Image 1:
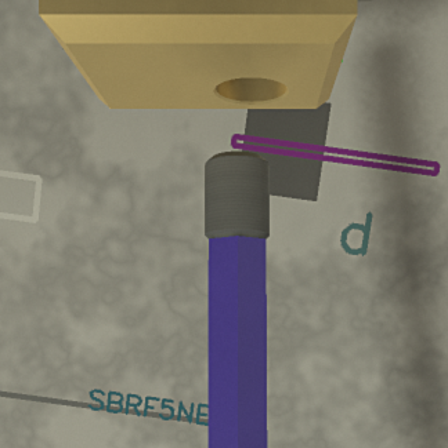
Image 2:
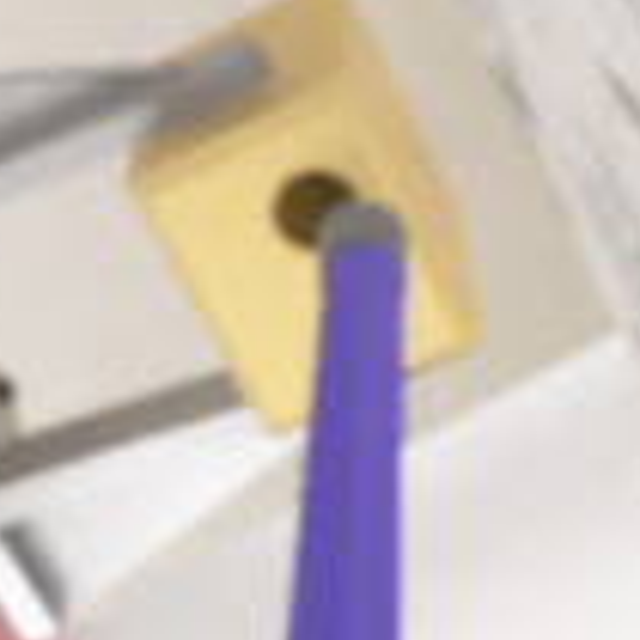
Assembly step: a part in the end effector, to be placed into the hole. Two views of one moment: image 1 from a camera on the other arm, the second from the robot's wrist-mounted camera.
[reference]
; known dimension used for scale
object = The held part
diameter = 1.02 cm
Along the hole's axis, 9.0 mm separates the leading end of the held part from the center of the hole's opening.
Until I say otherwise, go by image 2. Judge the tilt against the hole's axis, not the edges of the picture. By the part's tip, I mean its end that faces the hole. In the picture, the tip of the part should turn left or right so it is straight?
left
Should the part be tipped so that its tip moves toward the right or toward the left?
Its tip should move toward the left.
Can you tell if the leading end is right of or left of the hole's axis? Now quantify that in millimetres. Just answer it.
Right, 5.3 mm
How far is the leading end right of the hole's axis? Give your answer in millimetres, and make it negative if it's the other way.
5.3
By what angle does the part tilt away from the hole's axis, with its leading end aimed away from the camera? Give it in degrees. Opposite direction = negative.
-1
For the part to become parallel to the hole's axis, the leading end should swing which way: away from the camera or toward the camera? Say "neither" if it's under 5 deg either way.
neither
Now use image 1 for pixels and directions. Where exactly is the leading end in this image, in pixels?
(237, 159)
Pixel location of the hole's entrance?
(251, 91)
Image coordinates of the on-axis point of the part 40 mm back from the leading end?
(237, 413)
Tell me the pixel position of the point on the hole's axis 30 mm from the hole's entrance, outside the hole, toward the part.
(251, 290)
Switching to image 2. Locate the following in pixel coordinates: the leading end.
(364, 238)
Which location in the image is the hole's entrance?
(317, 212)
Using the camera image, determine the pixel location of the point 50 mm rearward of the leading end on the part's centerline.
(353, 443)
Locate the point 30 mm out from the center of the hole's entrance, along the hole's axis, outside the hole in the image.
(319, 311)
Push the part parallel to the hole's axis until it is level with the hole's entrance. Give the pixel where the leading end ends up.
(362, 211)
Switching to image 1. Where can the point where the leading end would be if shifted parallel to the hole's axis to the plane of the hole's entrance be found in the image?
(237, 102)
